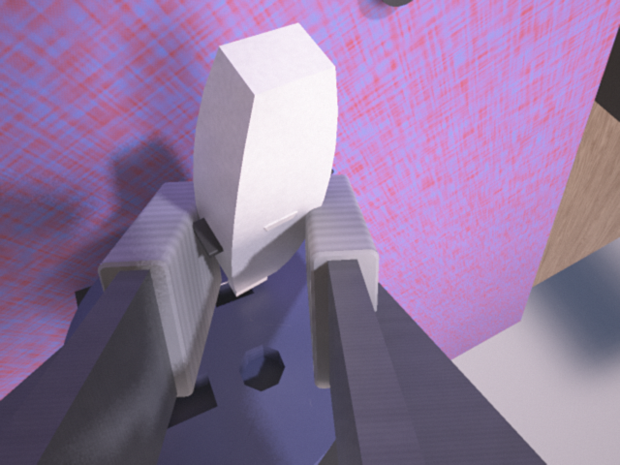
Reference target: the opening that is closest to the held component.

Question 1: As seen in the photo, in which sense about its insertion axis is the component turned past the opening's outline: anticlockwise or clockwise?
anticlockwise
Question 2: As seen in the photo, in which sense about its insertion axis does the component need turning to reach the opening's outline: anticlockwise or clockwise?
clockwise
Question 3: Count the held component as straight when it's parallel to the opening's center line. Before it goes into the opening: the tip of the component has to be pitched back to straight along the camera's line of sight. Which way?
Toward the lens
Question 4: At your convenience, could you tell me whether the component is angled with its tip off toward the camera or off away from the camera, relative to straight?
Away
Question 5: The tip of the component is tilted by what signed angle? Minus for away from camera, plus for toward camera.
-8°
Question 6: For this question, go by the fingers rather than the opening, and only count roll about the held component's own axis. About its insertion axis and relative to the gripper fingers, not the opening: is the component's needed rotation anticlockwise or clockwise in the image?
clockwise
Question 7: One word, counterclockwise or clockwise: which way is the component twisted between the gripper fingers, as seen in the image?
counterclockwise
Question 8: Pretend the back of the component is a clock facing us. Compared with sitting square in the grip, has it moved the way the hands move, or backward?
It has moved backward, 30°.
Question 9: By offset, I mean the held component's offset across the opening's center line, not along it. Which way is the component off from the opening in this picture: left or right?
right
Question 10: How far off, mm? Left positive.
-4.4 mm
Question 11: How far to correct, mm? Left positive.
4.4 mm
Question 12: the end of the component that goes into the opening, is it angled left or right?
left
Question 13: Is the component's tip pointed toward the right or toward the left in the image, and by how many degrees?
Toward the left, 6°
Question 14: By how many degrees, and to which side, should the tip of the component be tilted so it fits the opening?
6° to the right
